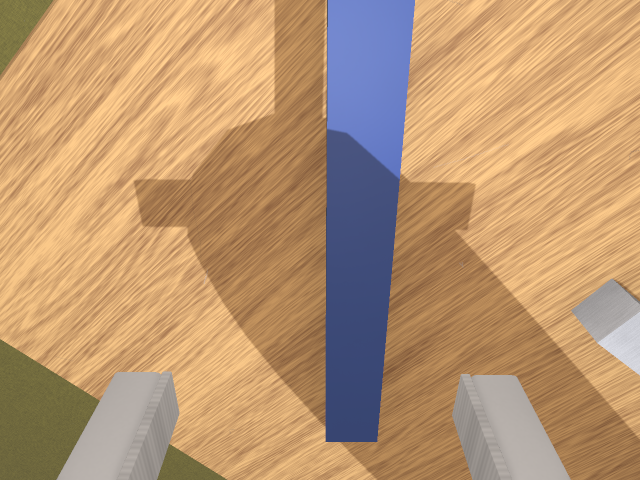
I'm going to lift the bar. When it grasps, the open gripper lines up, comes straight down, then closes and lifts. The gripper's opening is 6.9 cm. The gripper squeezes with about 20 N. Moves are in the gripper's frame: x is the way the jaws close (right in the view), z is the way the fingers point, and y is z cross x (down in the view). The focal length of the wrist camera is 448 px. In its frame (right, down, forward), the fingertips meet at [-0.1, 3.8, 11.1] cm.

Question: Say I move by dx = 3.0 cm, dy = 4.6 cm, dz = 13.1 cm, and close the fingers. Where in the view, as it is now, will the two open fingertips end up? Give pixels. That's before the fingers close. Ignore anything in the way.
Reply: [309, 271] and [434, 272]

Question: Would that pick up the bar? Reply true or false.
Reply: true
